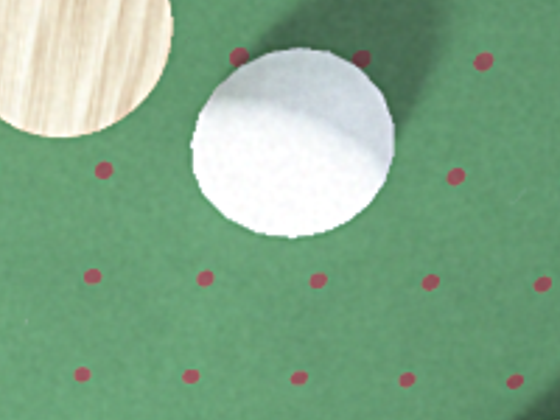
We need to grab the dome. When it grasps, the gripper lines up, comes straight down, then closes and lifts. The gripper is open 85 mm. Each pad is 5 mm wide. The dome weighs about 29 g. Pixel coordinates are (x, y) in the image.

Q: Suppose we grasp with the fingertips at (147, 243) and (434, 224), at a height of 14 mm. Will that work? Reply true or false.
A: false
